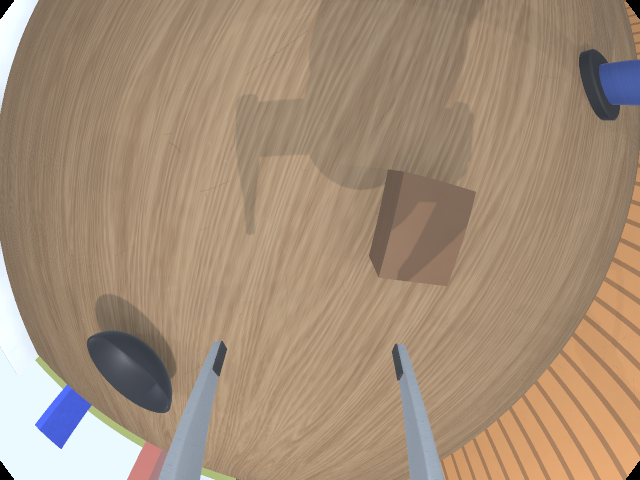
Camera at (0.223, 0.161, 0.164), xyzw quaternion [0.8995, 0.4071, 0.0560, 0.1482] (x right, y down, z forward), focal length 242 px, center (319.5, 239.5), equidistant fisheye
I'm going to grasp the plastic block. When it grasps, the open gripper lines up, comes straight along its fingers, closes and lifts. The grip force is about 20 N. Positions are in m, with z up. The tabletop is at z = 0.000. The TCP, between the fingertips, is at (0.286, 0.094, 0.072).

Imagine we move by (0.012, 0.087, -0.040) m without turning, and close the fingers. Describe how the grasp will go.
It's held firmly, and lifts cleanly.

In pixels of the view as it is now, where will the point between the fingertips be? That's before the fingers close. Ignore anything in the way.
(429, 239)

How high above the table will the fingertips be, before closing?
0.031 m
